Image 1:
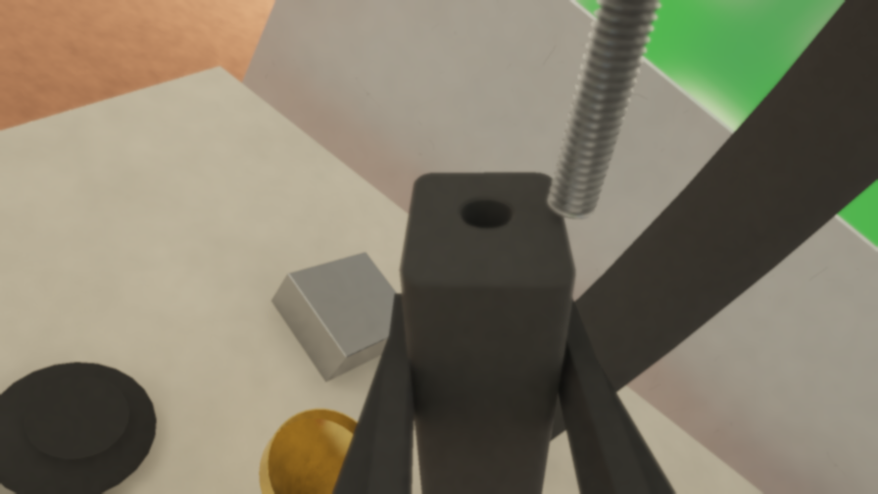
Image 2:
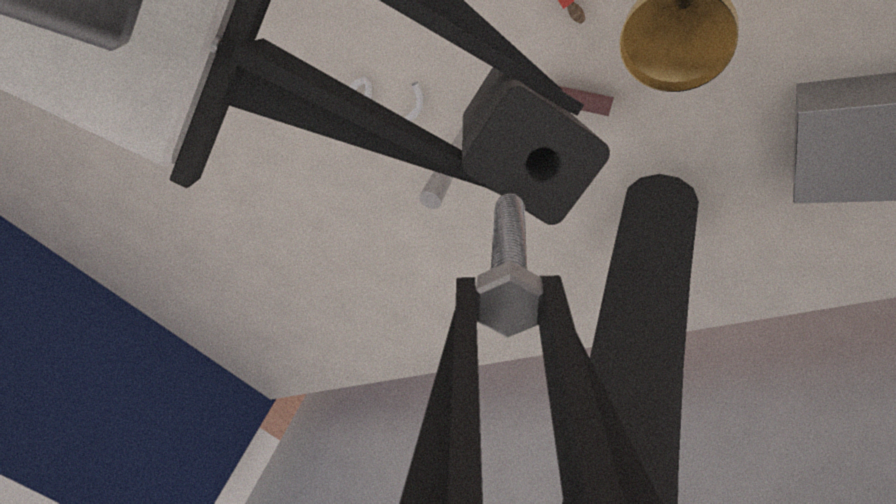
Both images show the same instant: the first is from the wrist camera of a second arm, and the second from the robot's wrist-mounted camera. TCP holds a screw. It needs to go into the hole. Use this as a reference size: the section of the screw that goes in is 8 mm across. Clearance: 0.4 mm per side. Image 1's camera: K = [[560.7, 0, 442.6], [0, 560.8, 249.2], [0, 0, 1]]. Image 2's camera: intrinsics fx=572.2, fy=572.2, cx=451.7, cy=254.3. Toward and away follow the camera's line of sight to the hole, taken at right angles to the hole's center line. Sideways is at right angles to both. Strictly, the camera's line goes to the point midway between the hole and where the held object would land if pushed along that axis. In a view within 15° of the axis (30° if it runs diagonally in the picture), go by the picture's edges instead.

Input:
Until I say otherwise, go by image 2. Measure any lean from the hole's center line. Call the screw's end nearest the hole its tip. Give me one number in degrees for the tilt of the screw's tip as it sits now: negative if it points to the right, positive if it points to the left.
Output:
-6°
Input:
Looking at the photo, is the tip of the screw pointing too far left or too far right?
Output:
It's pointing too far right.
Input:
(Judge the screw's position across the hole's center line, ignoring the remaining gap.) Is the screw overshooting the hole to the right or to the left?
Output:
left
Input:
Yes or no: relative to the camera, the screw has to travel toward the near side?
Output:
Yes
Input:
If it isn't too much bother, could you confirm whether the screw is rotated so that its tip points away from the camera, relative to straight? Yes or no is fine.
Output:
No
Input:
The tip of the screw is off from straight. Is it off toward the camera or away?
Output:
toward
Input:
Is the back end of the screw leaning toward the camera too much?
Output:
No
